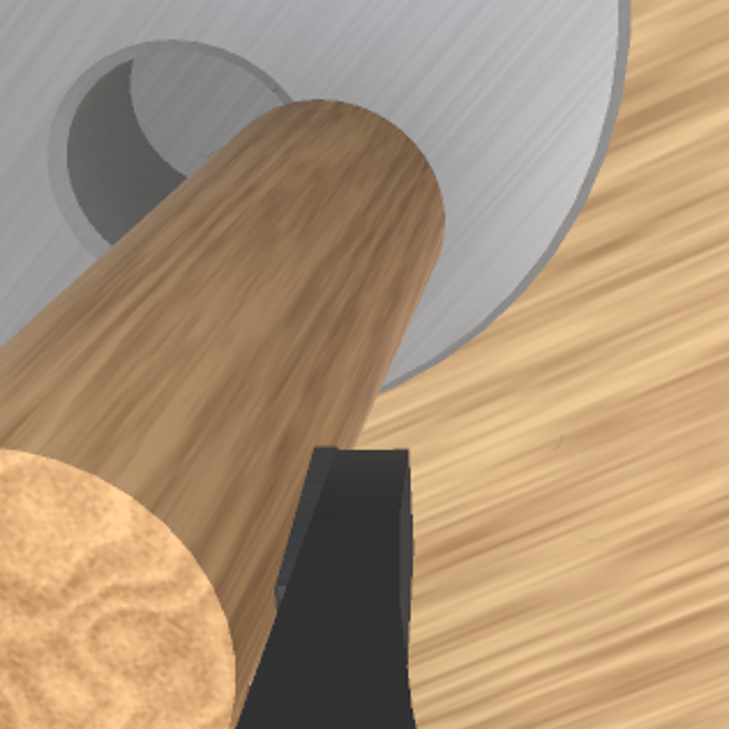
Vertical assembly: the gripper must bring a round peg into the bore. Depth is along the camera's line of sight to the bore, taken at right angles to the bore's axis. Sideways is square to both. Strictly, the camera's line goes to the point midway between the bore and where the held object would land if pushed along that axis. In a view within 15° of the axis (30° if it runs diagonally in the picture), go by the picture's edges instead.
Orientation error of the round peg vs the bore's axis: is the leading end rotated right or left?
right
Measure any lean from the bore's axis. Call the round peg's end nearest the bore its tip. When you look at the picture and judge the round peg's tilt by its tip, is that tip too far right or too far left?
The tip is too far right.
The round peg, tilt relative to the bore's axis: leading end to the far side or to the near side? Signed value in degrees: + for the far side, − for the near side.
2
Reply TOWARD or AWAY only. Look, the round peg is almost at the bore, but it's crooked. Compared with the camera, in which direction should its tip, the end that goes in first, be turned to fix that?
TOWARD
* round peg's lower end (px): [326, 216]
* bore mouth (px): [184, 172]
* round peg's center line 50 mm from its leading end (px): [225, 356]
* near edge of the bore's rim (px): [234, 69]
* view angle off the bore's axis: 23°
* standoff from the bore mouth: 5.7 mm
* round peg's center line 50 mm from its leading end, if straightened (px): [263, 388]
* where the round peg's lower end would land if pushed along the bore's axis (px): [332, 201]
